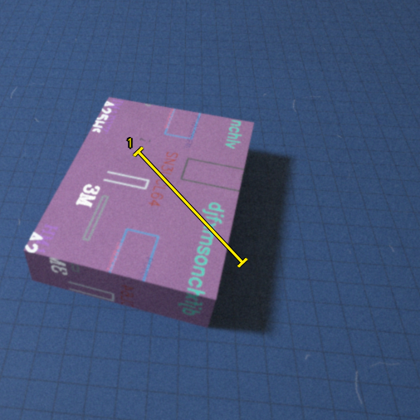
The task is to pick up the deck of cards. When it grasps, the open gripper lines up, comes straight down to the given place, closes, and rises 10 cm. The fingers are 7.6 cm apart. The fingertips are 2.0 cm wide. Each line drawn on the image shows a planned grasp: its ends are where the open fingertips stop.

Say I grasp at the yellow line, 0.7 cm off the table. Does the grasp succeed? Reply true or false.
false
